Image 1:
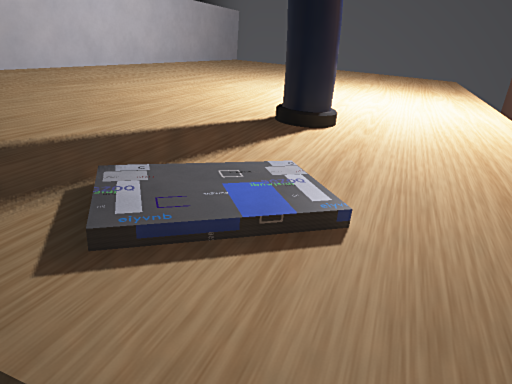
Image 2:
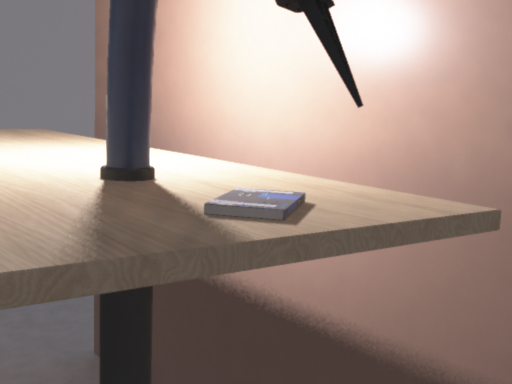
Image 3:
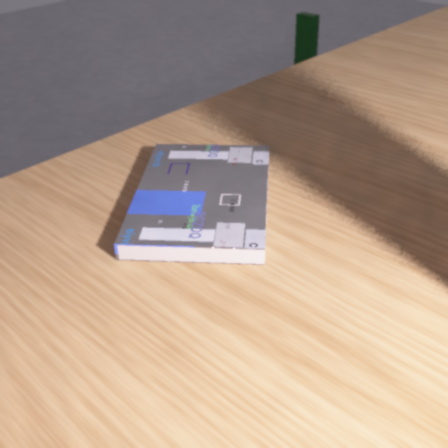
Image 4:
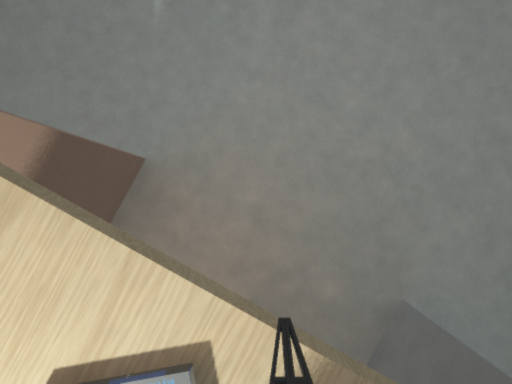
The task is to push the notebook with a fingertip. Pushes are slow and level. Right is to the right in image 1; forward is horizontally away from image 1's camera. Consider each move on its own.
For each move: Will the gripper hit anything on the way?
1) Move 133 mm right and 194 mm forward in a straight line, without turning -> No
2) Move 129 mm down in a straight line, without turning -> No
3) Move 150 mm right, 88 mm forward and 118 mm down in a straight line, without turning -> No
